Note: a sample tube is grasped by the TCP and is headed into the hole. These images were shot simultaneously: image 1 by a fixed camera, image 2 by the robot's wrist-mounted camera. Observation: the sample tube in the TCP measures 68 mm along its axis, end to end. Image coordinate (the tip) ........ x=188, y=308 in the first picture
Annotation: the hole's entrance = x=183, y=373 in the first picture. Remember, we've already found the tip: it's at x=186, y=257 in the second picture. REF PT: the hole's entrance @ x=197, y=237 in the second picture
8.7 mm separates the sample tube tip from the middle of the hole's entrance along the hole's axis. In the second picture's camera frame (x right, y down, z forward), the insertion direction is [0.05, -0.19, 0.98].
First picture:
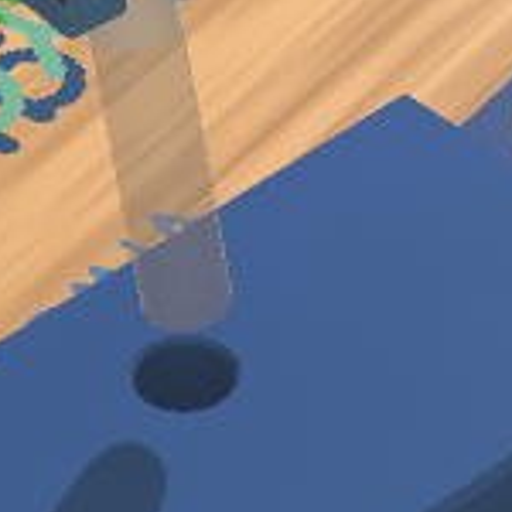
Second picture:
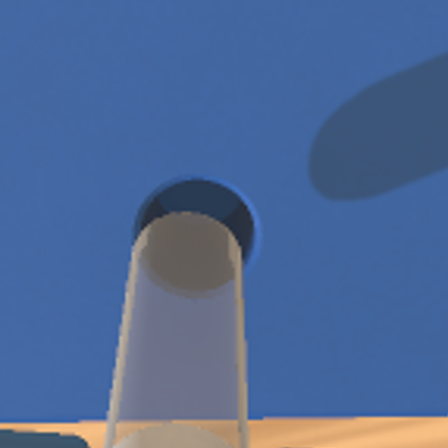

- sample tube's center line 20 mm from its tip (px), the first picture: x=157, y=143
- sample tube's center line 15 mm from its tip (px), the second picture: x=182, y=342
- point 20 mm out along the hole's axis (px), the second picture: x=195, y=293
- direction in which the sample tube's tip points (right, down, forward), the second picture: [0.05, -0.39, 0.92]
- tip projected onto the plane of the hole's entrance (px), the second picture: x=188, y=235
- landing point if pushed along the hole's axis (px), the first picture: x=190, y=370
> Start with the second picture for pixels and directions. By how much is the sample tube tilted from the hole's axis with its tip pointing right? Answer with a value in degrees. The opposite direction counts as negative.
0
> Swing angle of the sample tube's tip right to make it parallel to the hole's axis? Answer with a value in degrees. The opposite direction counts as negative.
0
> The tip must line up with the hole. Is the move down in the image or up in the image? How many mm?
0.1 mm down
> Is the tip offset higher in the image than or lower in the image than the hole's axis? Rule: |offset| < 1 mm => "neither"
neither
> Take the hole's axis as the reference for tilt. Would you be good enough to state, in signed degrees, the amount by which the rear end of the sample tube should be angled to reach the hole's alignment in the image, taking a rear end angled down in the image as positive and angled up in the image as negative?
-12°
